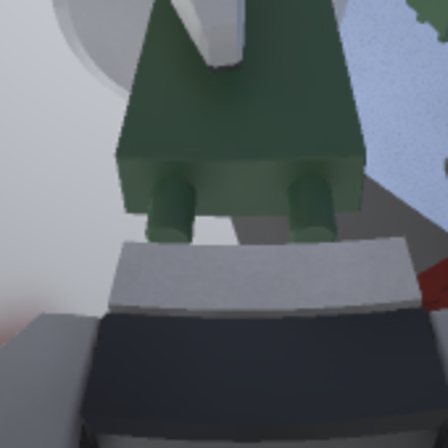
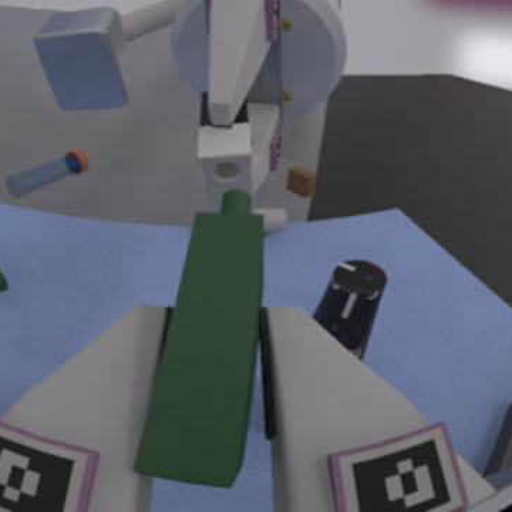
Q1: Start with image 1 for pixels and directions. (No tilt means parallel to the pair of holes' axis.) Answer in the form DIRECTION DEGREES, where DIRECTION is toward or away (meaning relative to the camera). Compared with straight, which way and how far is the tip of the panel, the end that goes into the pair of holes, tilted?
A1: away 7

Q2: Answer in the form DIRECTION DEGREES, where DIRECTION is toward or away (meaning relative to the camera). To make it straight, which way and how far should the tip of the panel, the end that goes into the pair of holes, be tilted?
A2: toward 7

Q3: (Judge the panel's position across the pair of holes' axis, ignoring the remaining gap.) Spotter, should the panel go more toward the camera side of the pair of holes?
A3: Yes

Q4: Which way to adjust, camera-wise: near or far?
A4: Near.

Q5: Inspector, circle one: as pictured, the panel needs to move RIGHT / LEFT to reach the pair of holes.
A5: Right

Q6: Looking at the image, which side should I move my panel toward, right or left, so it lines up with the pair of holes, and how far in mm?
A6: Right, 2.9 mm
